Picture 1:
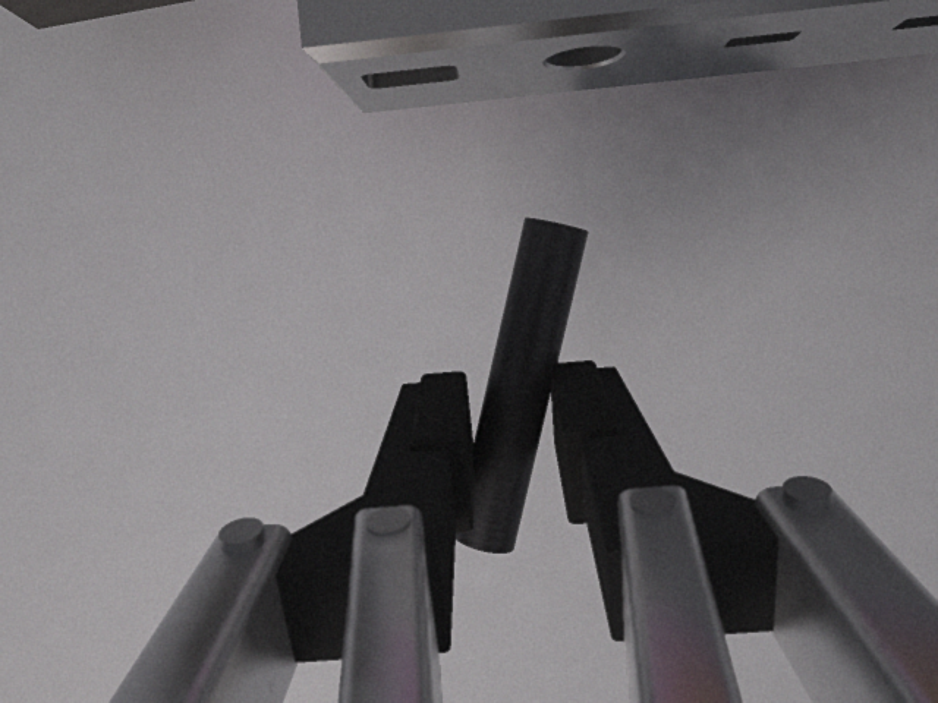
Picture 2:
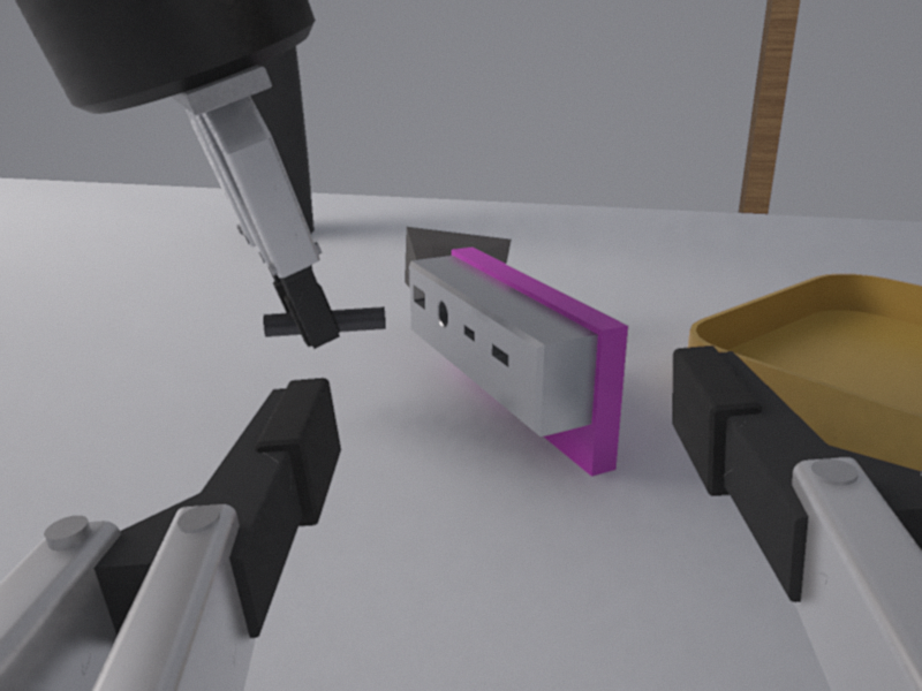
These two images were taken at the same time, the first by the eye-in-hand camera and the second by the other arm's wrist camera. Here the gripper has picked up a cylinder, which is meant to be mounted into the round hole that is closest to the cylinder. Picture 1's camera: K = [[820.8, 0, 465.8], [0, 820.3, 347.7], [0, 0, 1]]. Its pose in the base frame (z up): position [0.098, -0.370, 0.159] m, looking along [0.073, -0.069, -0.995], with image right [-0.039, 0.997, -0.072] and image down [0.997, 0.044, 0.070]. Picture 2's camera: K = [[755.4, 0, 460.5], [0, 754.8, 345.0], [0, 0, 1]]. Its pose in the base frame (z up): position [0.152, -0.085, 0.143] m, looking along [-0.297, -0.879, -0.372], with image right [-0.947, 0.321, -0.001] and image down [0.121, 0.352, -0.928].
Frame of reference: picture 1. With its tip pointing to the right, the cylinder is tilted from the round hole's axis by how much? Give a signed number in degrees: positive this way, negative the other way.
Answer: 18
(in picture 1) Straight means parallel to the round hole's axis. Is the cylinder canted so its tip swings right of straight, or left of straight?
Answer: Right
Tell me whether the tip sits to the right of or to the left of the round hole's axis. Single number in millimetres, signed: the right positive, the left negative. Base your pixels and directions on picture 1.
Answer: -6
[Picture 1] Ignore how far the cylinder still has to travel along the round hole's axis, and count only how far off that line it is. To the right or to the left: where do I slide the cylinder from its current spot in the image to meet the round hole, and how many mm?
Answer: To the right, 6 mm
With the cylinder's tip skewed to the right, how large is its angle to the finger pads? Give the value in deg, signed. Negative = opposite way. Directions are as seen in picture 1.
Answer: 18
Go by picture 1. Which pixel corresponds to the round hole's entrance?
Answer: [583, 58]
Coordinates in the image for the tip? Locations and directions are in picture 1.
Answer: [556, 224]
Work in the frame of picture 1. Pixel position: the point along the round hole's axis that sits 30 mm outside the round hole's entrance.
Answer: [600, 272]
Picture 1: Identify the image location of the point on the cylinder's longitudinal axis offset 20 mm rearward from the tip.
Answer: [525, 361]
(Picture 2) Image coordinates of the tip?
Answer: [385, 317]
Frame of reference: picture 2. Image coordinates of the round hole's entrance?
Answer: [442, 313]
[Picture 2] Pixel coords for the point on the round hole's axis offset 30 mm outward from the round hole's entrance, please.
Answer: [373, 325]
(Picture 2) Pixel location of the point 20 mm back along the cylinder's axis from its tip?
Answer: [335, 321]
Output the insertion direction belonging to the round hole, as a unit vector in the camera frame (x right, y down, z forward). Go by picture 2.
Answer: [0.90, -0.16, 0.41]
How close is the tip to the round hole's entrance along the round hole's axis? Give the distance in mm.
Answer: 23 mm
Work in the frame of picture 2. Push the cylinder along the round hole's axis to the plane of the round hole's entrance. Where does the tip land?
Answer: [436, 309]
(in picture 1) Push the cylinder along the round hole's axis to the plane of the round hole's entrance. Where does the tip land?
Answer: [543, 63]
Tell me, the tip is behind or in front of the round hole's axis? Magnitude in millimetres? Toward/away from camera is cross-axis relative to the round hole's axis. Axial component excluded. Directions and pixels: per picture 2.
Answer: 5 mm behind
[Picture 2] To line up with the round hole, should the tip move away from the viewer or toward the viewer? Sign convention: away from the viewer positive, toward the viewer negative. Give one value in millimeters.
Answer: -5
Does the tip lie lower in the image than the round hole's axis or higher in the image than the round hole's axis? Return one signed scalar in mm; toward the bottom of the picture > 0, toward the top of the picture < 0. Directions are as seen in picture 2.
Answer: -2
